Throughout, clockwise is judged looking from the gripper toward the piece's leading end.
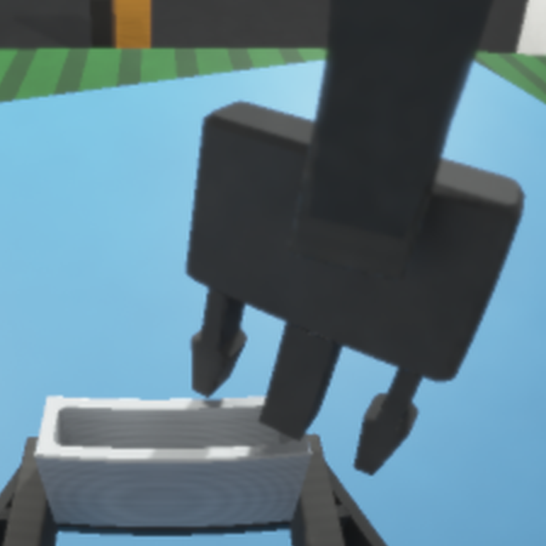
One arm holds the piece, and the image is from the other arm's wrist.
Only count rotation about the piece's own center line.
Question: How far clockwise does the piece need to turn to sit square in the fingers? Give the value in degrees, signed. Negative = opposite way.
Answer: -13
